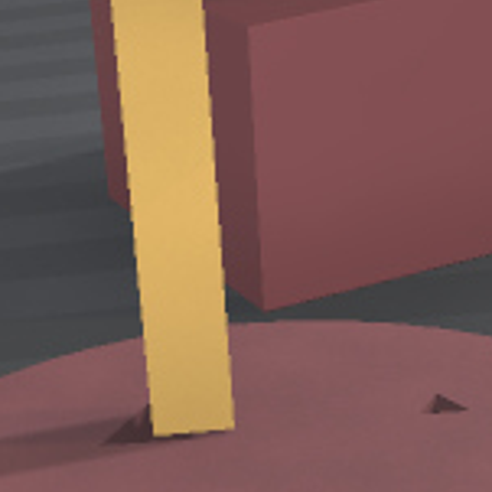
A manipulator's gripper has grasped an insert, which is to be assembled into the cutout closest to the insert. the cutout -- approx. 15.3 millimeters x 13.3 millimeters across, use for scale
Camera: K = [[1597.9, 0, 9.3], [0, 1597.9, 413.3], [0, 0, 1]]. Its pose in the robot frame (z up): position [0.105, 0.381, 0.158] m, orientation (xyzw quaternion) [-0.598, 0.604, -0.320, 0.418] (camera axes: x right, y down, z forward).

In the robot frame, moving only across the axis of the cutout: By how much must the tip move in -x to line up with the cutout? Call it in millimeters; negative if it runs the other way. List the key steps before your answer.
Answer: Move right ≈ -7.0 mm, along [0.02, -1.00, 0.00]
Move away from the camera ≈ 0.0 mm, along [1.00, 0.02, 0.00]
x: -7.0 × 0.02 + 0.0 × 1.0 = -0.1 mm
So: +0.1
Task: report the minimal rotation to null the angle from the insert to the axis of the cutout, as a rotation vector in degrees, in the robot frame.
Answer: [0, -3, 0]
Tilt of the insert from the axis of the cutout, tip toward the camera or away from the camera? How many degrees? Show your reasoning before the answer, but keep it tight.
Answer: Tip at (192, 422)
50 mm back along its center line: (165, 108)
If it were straight, that would be at (167, 112)
The difference has a component of 4.6 px away from the camera
At about 2.01 px/mm, that's 4.6 / 2.01 = 2.3 mm
Its back end leans asin(2.3 / 50) = 3° that way, so its tip points toward the camera
So: 3 degrees toward
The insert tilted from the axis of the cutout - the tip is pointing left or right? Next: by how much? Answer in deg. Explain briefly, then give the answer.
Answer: Tip at (192, 422)
50 mm back along its center line: (165, 108)
If it were straight, that would be at (167, 112)
The difference has a component of 1.8 px left
At about 7.03 px/mm, that's 1.8 / 7.03 = 0.3 mm
Its back end leans asin(0.3 / 50) = 0° that way
So: 0 degrees
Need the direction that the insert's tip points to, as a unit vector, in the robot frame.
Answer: [-0.05, -0.01, -1.00]
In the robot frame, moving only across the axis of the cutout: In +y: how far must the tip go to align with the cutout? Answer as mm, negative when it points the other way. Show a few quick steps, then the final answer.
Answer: Move right ≈ -7.0 mm, along [0.02, -1.00, 0.00]
Move away from the camera ≈ 0.0 mm, along [1.00, 0.02, 0.00]
y: -7.0 × -1.0 + 0.0 × 0.02 = 7.0 mm
So: +7.0
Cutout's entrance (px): (148, 428)
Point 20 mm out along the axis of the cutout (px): (137, 312)
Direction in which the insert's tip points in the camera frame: [0.12, 0.91, 0.40]
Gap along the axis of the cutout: 0.5 mm
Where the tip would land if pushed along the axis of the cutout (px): (193, 425)
